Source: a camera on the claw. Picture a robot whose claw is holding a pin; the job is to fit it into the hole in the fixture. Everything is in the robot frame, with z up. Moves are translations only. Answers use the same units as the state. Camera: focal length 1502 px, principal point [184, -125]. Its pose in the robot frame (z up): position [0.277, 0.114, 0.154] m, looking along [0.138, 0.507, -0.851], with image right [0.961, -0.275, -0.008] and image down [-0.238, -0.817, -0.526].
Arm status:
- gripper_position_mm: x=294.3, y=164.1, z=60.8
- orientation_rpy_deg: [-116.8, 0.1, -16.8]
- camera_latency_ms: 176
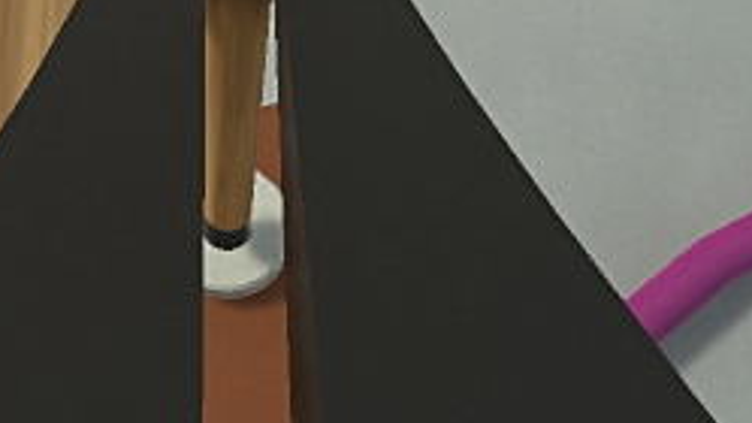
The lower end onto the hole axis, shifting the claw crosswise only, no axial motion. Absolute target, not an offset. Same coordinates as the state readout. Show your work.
Now at x=294.3, y=164.1, z=60.8
Move by x=0.0, y=-0.1, z=0.0
x: 294.3 + 0.0 = 294.3
y: 164.1 - 0.1 = 164.0
z: 60.8 + 0.0 = 60.8
Answer: x=294.3, y=164.0, z=60.8

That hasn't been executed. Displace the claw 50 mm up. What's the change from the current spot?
x=0.0, y=0.0, z=50.0
